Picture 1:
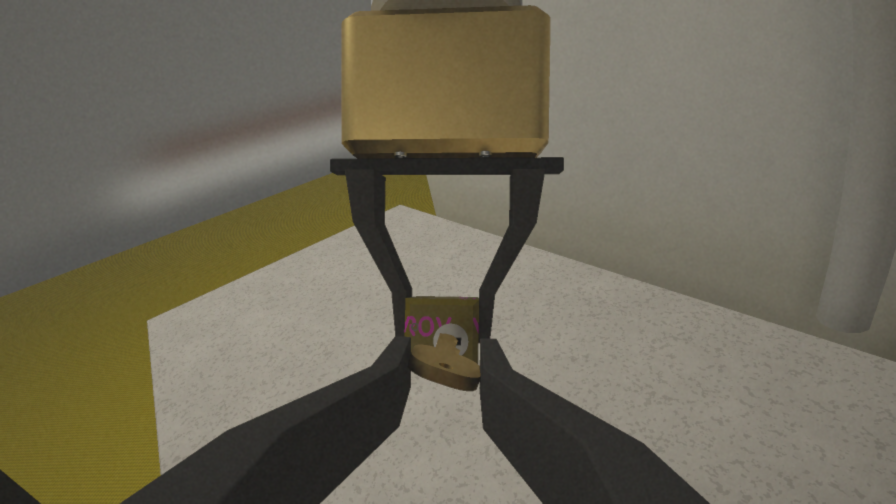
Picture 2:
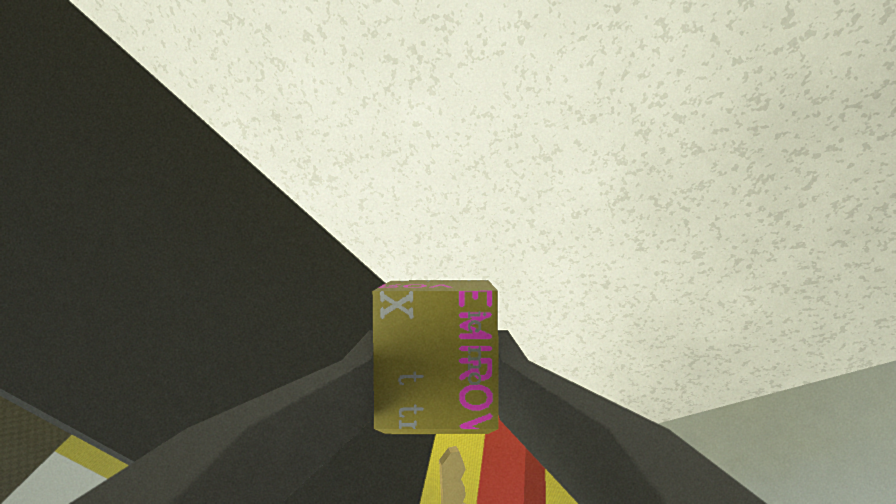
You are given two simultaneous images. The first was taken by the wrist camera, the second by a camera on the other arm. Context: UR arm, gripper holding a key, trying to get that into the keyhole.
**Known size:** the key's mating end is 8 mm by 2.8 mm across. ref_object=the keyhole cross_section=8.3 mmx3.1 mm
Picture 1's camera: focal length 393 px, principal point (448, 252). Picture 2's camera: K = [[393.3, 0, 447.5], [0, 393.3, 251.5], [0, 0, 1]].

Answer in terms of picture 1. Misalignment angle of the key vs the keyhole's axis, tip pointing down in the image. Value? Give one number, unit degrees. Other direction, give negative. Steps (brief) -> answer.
Tip at (449, 338)
30 mm back along its center line: (446, 359)
If it were straight, that would be at (442, 351)
The difference has a component of 7.7 px down in the image
At about 3.41 px/mm, that's 7.7 / 3.41 = 2.3 mm
Its rear end leans asin(2.3 / 30) = 4° that way, so its tip points up in the image
So: -4

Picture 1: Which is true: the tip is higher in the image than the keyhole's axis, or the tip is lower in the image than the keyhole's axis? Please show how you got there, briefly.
Tip at (449, 338), keyhole at (450, 341)
Gap along the axis ≈ 10.2 mm
Pushed straight in, it lands at (451, 334)
Its miss has a component of 6.4 px up in the image
Scale that way ≈ 2.53 px/mm
Offset = 6.4 / 2.53 = 2.5 mm
So: Higher

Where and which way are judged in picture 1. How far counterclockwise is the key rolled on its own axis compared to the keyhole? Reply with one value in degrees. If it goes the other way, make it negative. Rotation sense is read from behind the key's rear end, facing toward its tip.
-17

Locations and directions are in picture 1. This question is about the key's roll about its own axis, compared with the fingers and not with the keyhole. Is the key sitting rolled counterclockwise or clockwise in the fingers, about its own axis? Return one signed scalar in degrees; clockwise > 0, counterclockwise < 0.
17

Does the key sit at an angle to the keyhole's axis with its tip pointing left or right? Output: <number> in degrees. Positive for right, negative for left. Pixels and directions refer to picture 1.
-2

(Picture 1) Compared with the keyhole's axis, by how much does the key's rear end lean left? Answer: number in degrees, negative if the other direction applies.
-2

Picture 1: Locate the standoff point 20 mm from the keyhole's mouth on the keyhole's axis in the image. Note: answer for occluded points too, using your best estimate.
(447, 349)

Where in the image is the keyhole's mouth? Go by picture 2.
(453, 409)

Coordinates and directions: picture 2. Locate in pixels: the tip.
(453, 449)

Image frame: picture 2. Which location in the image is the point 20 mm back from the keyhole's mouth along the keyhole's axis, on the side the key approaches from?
(453, 478)

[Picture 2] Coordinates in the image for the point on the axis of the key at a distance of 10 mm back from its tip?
(455, 482)

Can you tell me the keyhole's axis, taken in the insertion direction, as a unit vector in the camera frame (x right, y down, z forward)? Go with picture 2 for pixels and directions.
[-0.01, -1.00, -0.02]

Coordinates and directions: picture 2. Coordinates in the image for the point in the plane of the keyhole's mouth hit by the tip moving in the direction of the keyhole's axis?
(453, 413)

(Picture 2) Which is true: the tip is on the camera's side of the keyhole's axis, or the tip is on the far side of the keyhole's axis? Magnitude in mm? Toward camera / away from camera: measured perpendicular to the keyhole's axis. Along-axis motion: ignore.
2.5 mm to the camera's side

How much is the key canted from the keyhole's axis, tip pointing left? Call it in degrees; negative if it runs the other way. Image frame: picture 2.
2
